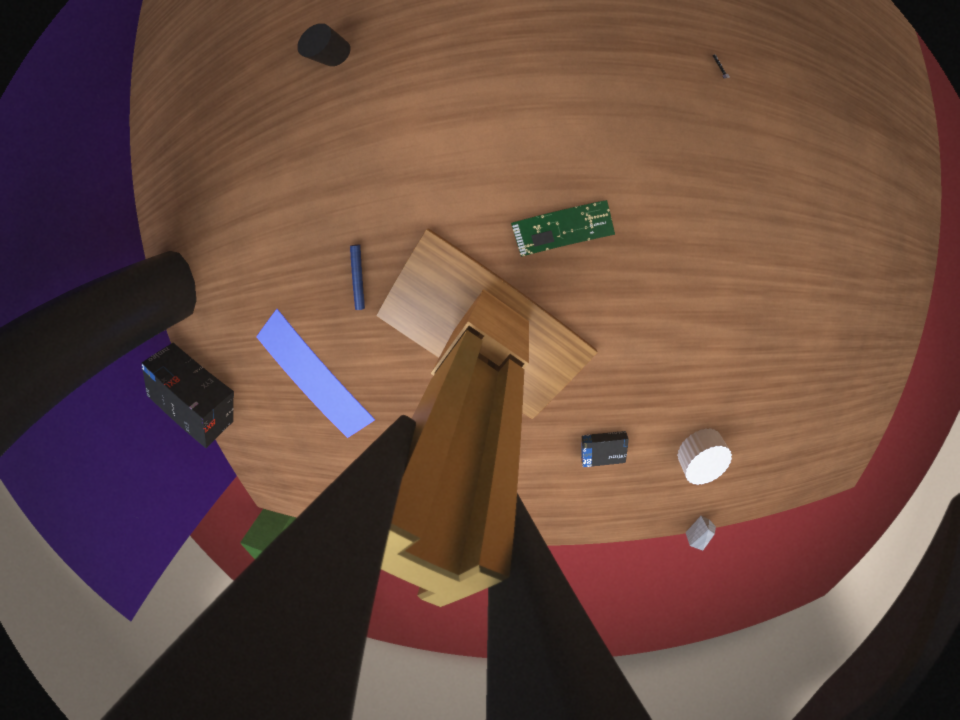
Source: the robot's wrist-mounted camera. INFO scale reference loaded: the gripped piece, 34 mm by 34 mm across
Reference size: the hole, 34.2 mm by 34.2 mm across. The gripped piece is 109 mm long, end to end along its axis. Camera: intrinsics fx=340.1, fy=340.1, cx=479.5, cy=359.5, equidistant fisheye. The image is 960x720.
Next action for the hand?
It's lined up and straight, so slide it straight in.
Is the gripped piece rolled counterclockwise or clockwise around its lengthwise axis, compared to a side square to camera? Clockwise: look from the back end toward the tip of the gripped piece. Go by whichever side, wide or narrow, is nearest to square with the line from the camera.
clockwise
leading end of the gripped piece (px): (476, 372)
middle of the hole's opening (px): (478, 368)
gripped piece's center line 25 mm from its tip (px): (468, 400)
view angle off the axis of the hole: 30 deg
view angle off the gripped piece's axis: 31 deg
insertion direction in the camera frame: [0.13, -0.45, 0.88]
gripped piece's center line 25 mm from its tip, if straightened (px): (469, 400)
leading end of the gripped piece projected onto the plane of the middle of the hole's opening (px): (478, 368)
